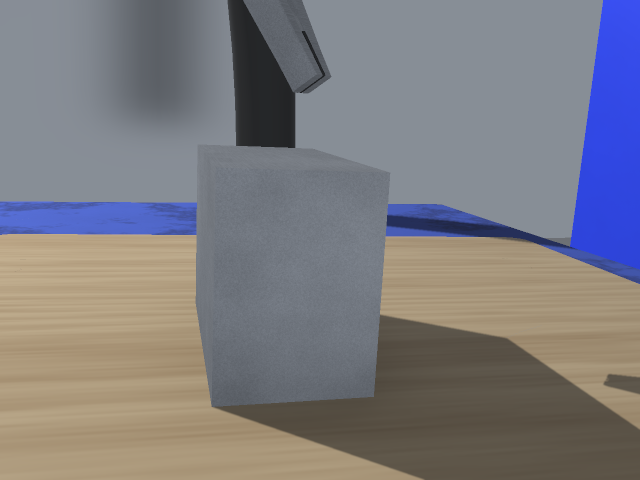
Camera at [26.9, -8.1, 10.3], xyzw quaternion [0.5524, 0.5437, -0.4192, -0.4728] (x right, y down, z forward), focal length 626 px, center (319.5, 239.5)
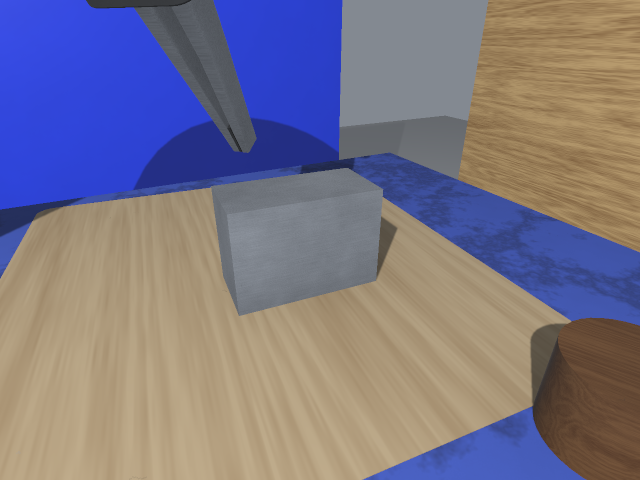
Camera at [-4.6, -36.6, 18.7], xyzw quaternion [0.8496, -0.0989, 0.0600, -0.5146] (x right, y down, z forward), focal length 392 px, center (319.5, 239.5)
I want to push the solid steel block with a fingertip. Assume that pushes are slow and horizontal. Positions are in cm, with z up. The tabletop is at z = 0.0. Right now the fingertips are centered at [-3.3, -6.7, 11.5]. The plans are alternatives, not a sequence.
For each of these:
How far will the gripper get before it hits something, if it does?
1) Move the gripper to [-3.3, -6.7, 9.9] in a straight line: All the way
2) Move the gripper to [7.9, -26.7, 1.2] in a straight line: All the way
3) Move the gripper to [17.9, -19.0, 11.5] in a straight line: All the way
